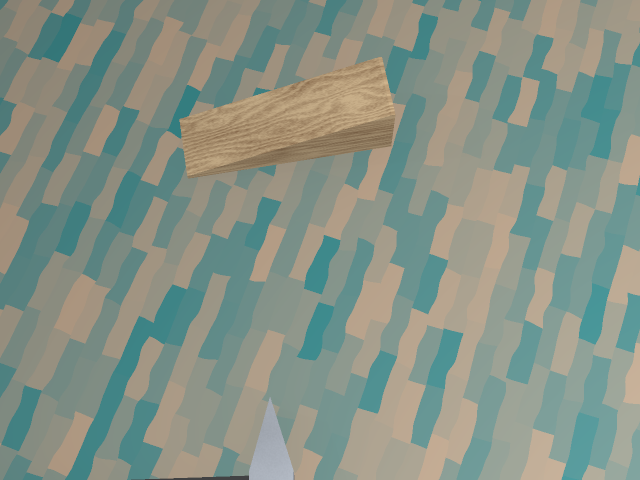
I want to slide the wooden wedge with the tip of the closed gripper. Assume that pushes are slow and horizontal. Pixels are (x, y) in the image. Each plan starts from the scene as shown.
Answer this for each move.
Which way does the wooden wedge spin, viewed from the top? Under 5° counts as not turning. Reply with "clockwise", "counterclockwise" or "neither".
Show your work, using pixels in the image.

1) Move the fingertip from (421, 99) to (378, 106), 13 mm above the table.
Center of mass: (312, 118)
The line of the push goes through the center of mass.
That leaves almost no lever to turn it.
Answer: neither

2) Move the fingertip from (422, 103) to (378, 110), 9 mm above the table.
Center of mass: (312, 118)
The line of the push goes through the center of mass.
That leaves almost no lever to turn it.
Answer: neither

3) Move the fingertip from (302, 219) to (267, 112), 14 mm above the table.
Center of mass: (312, 118)
Looking along the push, its line passes 22 mm left of the center of mass.
Pushing on the left turns it clockwise.
Answer: clockwise

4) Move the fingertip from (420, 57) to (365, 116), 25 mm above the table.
Center of mass: (312, 118)
Looking along the push, its line passes 25 mm left of the center of mass.
Pushing on the left turns it clockwise.
Answer: clockwise

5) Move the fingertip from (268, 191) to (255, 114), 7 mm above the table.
Center of mass: (312, 118)
Looking along the push, its line passes 30 mm left of the center of mass.
Pushing on the left turns it clockwise.
Answer: clockwise

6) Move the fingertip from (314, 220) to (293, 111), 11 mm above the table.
Center of mass: (312, 118)
Looking along the push, its line passes 9 mm left of the center of mass.
Pushing on the left turns it clockwise.
Answer: clockwise
